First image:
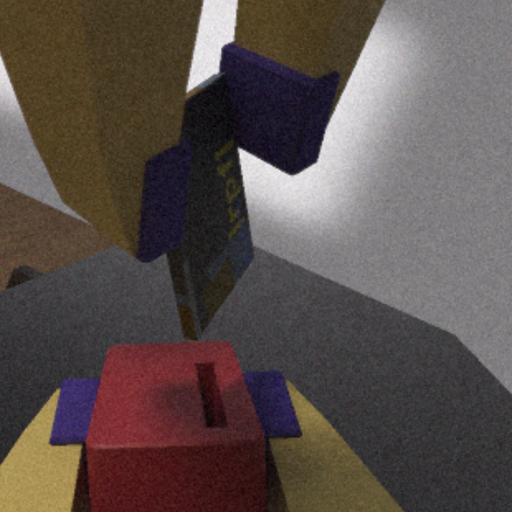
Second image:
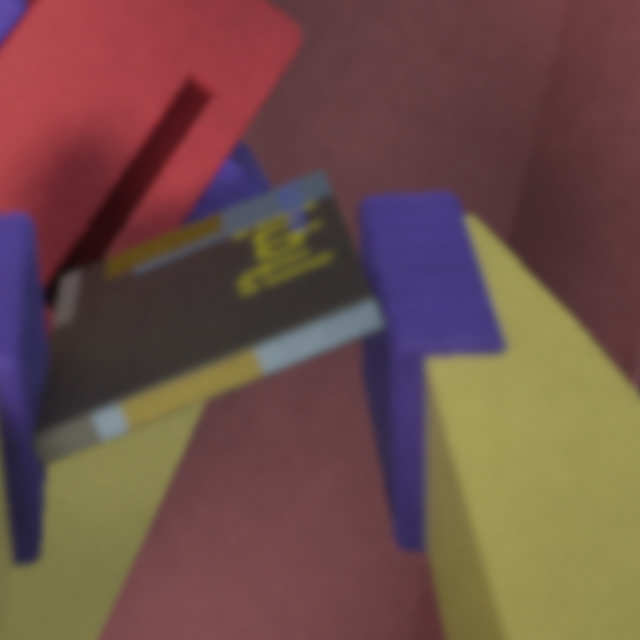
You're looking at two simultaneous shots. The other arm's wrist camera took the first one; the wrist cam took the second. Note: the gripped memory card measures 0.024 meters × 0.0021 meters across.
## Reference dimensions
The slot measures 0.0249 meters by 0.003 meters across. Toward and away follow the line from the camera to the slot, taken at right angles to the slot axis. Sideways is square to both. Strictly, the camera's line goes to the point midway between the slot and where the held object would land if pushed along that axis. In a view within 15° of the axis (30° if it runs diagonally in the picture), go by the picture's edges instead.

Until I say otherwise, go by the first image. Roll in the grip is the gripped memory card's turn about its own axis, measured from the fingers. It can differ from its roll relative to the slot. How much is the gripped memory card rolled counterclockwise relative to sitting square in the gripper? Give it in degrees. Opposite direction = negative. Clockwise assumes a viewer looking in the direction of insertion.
20

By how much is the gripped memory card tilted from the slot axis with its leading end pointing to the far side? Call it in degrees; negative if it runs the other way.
16

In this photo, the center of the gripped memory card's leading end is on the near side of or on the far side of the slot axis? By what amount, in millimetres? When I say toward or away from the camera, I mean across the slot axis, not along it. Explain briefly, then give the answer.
The first image: leading end at (222, 295), slot at (210, 389)
The second image: leading end at (197, 234), slot at (128, 195)
Let g be the gap along the axis, d the offset away from the first image's camera, and s the offset to the right in the first image
s ≈ 2.6 mm
In the first image it looks 13.9 mm out along the axis: 0.92 g + 0.39 d - 0.01 s = 13.9
In the second image it looks 0.2 mm across the axis (down is positive): -0.97 d + 0.24 s = 0.2
Solving: g = 15.0 mm, d = 0.4 mm
=> 0.4 mm to the far side

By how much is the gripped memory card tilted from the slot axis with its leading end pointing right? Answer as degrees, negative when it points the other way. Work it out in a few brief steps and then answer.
Leading end at (222, 295)
30 mm back along its center line: (190, 108)
If it were straight, that would be at (214, 100)
The difference has a component of 23.9 px left
At about 6.99 px/mm, that's 23.9 / 6.99 = 3.4 mm
Its tail end leans asin(3.4 / 30) = 7° that way, so its leading end points right
=> 7

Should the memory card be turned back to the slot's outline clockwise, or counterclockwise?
counterclockwise

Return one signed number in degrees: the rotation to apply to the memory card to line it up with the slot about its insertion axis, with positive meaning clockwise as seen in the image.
-29
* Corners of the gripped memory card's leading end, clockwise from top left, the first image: (243, 257), (254, 258), (197, 341), (183, 339)
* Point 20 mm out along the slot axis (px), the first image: (204, 264)
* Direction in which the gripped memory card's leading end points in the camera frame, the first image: [0.20, 0.91, 0.35]
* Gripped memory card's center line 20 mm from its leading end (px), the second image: (202, 316)
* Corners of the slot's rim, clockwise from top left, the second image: (190, 77), (215, 96), (63, 319), (37, 299)
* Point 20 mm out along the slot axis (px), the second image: (189, 227)
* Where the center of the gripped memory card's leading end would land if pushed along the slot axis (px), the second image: (151, 210)
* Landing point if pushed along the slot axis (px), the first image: (226, 388)

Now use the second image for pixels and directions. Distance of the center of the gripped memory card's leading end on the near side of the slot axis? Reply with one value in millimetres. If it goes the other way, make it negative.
-2.6

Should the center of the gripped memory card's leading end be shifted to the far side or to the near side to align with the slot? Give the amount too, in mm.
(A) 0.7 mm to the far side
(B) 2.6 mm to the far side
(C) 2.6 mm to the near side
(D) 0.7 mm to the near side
C
